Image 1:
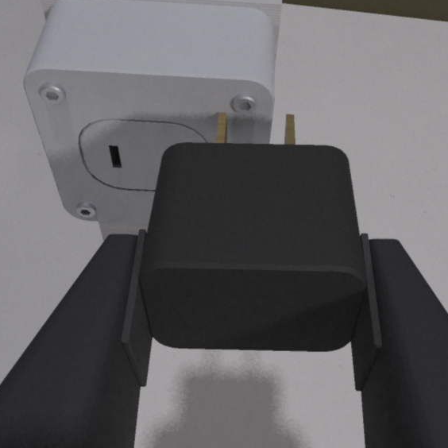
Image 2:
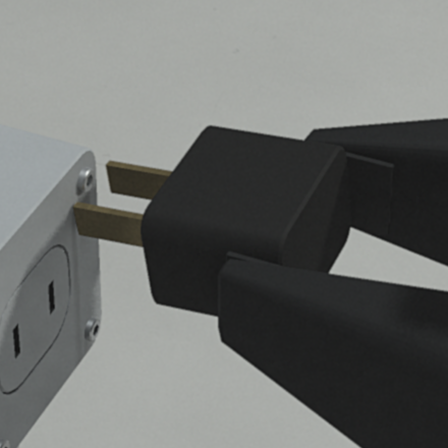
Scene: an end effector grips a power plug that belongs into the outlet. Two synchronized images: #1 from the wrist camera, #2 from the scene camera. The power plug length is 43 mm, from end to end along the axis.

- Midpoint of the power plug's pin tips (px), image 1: (256, 125)
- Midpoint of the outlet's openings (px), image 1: (146, 158)
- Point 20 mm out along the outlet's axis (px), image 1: (132, 237)
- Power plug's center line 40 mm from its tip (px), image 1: (252, 295)
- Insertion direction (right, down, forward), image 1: [0.02, -0.80, 0.60]
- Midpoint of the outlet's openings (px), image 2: (34, 319)
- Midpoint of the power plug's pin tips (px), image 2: (92, 196)
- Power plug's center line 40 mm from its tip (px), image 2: (301, 235)
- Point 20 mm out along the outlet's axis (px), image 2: (138, 351)
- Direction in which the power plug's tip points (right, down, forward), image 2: [-0.90, -0.17, 0.41]
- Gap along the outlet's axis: 0.5 mm
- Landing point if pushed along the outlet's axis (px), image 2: (90, 196)
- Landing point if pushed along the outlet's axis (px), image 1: (256, 124)
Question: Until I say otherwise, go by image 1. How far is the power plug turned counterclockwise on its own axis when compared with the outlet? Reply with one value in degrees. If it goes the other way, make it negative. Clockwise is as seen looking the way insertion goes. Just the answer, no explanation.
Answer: 3
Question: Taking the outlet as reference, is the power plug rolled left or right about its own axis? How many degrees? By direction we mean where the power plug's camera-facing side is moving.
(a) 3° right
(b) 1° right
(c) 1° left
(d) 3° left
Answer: d
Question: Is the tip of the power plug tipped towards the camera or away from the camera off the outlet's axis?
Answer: Away
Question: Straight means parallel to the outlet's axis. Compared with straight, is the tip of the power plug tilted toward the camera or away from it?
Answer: The tip is tilted 6° away from the camera.
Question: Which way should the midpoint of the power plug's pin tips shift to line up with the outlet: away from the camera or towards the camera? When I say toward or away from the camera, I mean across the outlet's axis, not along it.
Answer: Away
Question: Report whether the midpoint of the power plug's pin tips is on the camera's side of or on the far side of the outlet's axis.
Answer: Camera's side
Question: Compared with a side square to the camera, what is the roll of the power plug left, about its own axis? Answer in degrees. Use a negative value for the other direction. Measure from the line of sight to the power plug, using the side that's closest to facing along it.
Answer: 0
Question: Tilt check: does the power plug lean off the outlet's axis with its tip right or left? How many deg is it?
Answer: Right, 1°
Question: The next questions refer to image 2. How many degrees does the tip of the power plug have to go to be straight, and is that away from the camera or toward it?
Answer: 5°, toward the camera
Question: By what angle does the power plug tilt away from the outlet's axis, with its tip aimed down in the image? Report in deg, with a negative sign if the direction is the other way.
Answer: 4
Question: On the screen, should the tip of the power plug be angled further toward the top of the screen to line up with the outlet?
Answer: Yes
